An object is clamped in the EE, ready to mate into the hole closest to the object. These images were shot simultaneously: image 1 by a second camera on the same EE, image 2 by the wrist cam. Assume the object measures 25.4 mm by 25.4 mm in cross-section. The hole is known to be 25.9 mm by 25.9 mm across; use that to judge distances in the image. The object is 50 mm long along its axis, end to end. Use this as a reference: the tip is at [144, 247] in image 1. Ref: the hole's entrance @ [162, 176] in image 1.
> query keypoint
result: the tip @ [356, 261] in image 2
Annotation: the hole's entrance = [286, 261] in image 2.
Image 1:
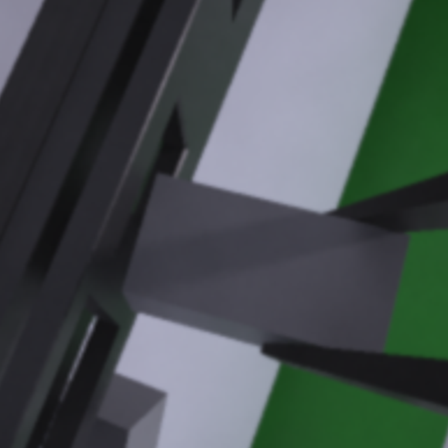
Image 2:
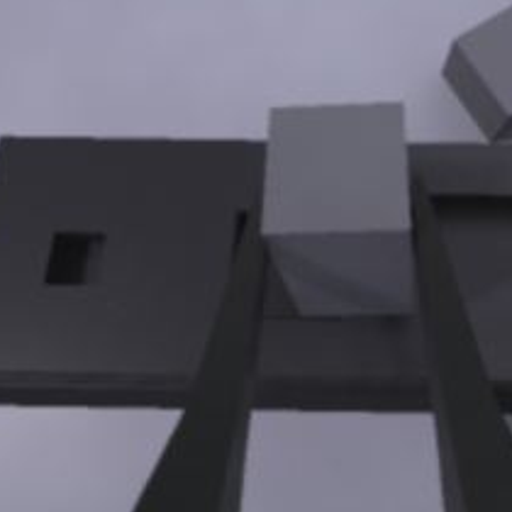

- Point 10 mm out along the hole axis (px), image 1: [204, 189]
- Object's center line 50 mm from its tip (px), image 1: [375, 308]
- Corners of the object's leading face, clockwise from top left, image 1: [157, 172], [162, 211], [132, 311], [121, 290]
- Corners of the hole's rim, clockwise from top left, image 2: [238, 209], [340, 211], [338, 317], [228, 315]
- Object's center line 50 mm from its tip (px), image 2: [336, 165]
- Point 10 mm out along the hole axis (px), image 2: [283, 249]
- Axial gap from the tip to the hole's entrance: 2.3 mm
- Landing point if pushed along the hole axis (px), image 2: [355, 263]
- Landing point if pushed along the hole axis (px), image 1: [134, 243]
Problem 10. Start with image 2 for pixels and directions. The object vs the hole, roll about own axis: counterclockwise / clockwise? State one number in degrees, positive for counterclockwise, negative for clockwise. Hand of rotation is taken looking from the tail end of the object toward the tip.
0.9
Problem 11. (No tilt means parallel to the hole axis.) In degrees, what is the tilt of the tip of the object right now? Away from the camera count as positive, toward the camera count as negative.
-4.8°
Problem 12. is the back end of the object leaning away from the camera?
yes
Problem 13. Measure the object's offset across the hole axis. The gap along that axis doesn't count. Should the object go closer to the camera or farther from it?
Farther
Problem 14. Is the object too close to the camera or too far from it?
Too close
